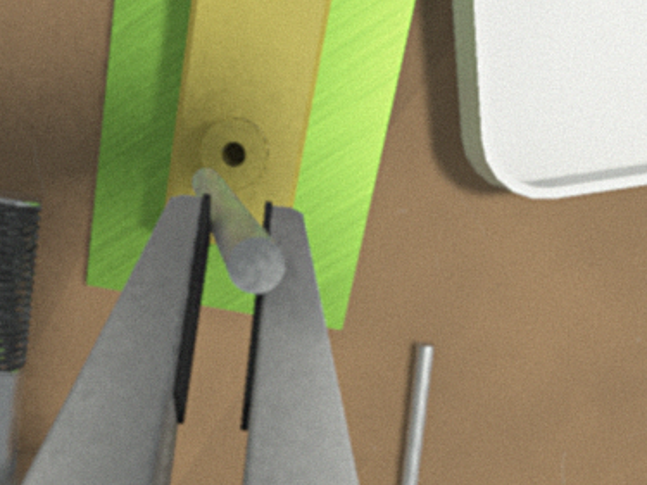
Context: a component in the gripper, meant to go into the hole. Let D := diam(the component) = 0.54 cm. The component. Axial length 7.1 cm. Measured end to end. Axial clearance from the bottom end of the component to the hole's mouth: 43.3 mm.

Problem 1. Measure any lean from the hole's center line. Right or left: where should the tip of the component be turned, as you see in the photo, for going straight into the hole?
right
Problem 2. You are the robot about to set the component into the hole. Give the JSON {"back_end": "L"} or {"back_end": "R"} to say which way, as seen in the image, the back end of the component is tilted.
{"back_end": "R"}
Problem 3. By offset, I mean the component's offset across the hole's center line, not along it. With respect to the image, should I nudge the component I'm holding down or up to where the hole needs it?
up
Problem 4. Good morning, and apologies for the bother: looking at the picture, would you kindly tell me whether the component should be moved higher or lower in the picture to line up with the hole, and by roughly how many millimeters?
Higher, by 3 mm
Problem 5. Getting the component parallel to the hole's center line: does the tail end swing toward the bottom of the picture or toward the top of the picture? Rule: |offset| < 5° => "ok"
ok
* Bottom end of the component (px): (206, 183)
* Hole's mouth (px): (233, 154)
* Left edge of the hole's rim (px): (221, 154)
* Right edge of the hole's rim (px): (246, 154)
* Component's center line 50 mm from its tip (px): (233, 227)
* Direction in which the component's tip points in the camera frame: [-0.16, -0.34, 0.93]
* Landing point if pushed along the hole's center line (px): (223, 166)
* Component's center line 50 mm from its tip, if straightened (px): (169, 221)
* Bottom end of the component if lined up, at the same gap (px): (220, 167)
